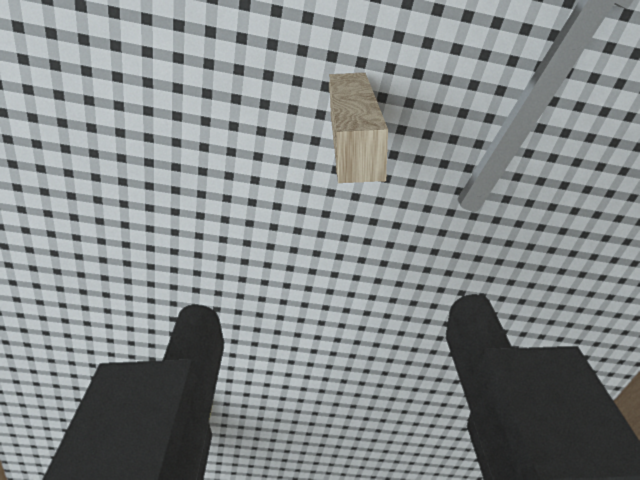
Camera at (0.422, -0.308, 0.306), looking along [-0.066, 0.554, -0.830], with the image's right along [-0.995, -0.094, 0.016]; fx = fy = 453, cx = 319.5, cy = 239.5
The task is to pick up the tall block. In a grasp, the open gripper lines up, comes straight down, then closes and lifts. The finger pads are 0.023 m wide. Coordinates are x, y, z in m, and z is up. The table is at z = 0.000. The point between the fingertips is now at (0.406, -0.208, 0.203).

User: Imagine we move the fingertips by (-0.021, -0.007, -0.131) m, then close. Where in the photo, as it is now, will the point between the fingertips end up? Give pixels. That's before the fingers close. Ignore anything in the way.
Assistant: (363, 145)

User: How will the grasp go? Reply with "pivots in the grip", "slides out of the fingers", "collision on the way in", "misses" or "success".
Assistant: success

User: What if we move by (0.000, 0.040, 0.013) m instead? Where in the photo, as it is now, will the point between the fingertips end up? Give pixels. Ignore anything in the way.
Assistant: (322, 433)

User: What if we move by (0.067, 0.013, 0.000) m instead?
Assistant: (121, 340)

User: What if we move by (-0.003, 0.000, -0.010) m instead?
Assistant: (341, 301)

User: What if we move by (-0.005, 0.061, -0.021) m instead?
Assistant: (326, 391)

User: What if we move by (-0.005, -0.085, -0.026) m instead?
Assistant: (386, 14)

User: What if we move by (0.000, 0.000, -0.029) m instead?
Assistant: (330, 267)

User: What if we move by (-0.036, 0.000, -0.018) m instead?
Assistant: (433, 291)

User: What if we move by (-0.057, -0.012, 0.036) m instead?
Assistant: (579, 405)
